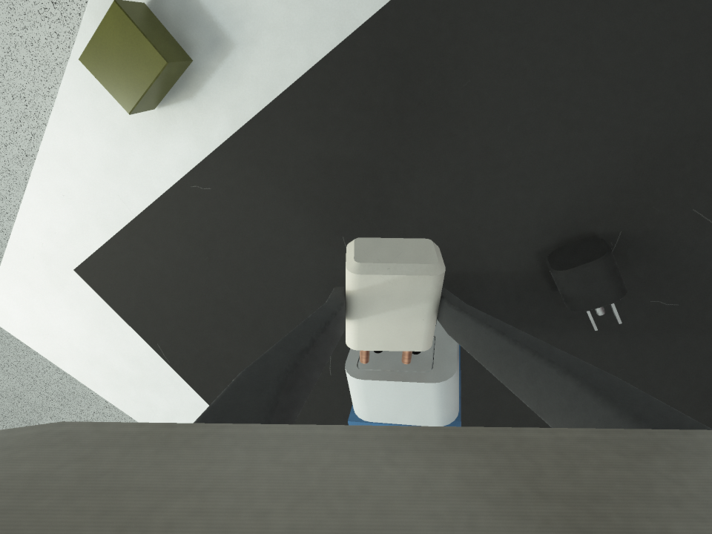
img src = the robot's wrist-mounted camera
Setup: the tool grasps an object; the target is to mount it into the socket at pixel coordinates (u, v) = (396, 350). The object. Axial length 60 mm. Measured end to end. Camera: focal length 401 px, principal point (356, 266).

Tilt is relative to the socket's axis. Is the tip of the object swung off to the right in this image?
No.

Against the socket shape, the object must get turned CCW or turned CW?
CW

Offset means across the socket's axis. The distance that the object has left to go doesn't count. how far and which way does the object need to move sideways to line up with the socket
6 mm right

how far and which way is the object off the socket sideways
6 mm left

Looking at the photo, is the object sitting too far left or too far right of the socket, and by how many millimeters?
Too far left, 6 mm

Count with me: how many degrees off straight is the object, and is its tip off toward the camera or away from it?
8 degrees, away from the camera.

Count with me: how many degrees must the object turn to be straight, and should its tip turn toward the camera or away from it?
8 degrees, toward the camera.

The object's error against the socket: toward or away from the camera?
Toward
